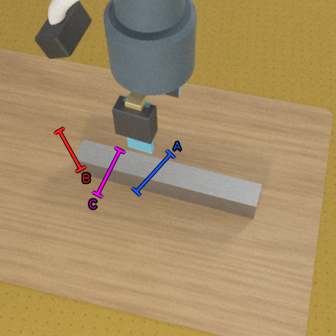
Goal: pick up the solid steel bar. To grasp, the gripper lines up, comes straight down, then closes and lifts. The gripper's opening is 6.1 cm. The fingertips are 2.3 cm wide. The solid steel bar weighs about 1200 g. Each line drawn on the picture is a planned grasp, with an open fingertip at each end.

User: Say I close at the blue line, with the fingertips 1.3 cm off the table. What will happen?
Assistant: It swings in the fingers, since they grip too far from its center of mass.
